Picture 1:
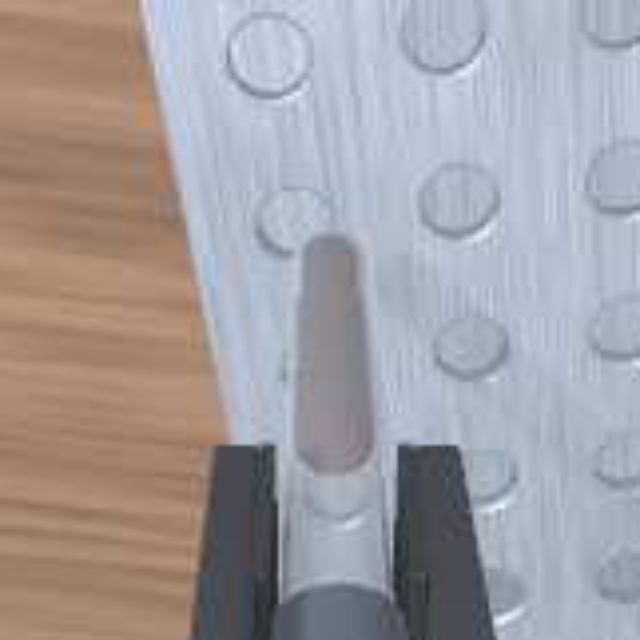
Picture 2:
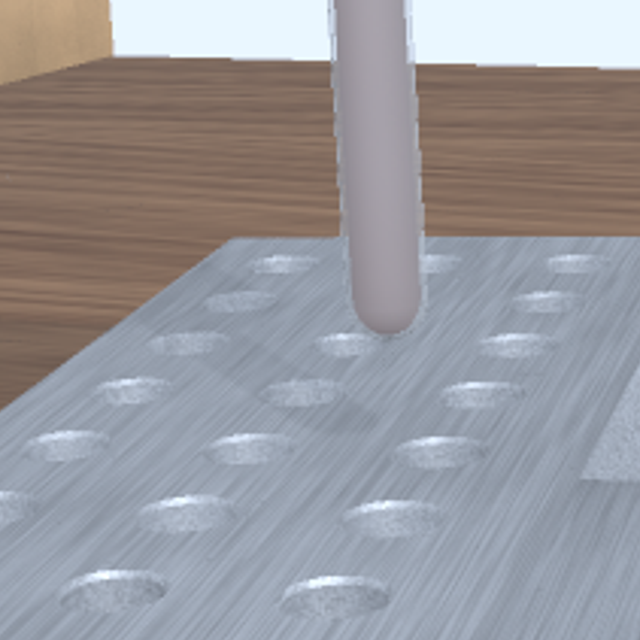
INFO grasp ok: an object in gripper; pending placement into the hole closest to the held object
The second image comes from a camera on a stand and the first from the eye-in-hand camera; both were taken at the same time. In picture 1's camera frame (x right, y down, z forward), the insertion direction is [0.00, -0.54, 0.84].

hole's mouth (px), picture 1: [295, 227]
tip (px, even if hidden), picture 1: [328, 250]
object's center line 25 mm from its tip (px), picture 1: [330, 321]
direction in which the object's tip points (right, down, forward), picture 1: [0.00, -0.55, 0.83]
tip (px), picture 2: [389, 339]
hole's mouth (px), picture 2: [439, 451]
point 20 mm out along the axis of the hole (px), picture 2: [431, 309]
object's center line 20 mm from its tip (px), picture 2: [380, 193]
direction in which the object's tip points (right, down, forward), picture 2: [0.06, 0.99, 0.15]
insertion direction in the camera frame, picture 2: [0.06, 0.99, 0.16]
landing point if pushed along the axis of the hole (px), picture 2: [396, 455]
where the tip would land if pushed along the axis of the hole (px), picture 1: [327, 212]
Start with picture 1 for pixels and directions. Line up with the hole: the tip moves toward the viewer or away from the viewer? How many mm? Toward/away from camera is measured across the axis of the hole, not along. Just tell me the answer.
2.6 mm away
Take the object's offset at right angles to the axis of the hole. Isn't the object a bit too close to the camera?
Yes
